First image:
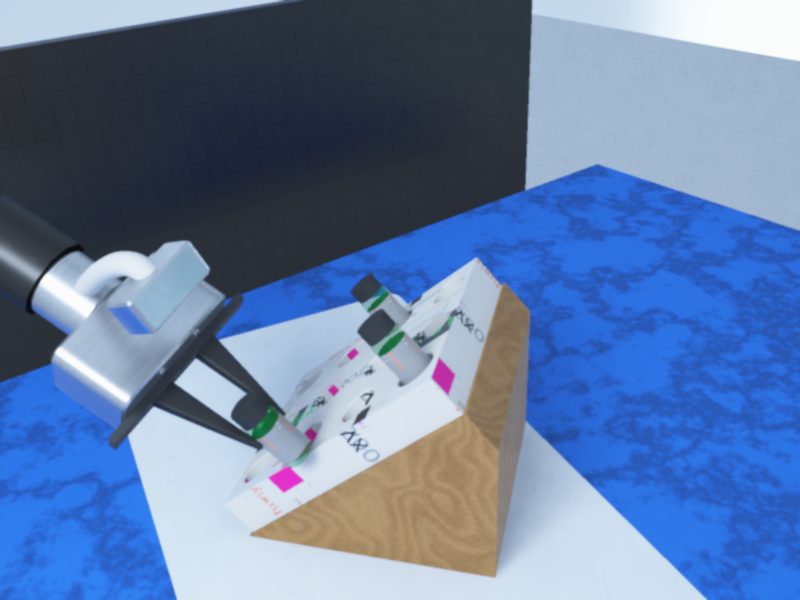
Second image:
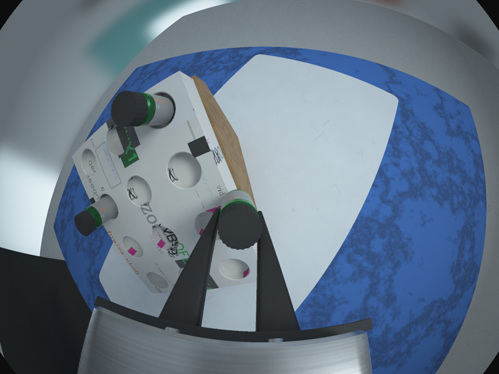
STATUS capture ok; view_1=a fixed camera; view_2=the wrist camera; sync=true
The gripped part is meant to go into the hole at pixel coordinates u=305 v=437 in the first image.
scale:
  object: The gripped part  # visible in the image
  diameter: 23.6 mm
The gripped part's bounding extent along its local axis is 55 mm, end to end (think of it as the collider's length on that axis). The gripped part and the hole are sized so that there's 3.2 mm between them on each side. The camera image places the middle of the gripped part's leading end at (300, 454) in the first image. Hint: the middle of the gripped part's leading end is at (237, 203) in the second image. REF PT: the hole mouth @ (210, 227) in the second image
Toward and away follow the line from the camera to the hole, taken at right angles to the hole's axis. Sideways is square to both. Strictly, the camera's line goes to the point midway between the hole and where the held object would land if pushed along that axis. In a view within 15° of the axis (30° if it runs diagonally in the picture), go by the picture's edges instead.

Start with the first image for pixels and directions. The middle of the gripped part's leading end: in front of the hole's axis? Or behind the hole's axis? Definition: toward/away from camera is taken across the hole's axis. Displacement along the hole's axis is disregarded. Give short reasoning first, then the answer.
The first image: leading end at (300, 454), hole at (305, 437)
The second image: leading end at (237, 203), hole at (210, 227)
Let g be the gap along the axis, d the offset away from the first image's camera, and s the offset downward in the first image
s ≈ 11.3 mm
In the first image it looks -5.5 mm out along the axis: 0.96 g + 0.27 d = -5.5
In the second image it looks -25.5 mm out along the axis: 0.57 g + 0.82 d - 0.01 s = -25.5
Solving: g = 3.7 mm, d = -33.5 mm
=> In front
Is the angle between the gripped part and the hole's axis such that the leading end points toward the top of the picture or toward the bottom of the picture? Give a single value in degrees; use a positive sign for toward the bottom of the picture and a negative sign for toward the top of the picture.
-3
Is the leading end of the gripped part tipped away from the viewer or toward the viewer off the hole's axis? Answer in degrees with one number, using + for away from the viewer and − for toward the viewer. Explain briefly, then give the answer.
If it were straight, the gripped part would be seen about 74° from end-on
It's seen about 61° from end-on
Its tail end leans 74 - 61 = 13° toward the viewer, so its leading end points away from the viewer
=> 13
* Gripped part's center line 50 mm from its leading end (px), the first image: (248, 410)
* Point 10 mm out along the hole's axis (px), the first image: (296, 427)
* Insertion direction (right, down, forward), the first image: [0.66, 0.72, 0.23]
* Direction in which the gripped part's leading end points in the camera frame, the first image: [0.61, 0.66, 0.44]
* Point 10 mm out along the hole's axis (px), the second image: (207, 233)
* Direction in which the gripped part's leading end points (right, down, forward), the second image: [-0.09, -0.17, 0.98]
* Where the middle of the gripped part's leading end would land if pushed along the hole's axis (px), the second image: (237, 201)
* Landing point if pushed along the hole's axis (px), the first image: (303, 458)
